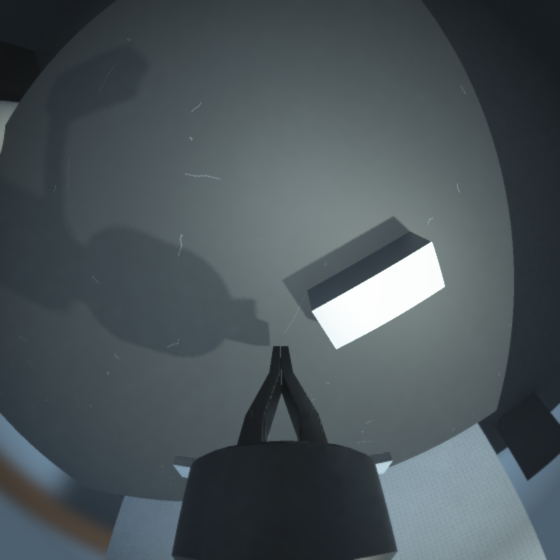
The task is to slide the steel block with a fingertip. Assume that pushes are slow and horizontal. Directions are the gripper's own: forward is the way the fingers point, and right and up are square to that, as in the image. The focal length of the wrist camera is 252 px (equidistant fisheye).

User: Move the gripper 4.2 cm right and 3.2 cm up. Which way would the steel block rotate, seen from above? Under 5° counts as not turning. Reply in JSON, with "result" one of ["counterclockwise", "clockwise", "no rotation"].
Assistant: {"result": "no rotation"}

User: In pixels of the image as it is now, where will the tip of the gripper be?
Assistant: (344, 317)

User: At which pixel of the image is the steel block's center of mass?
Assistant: (376, 288)
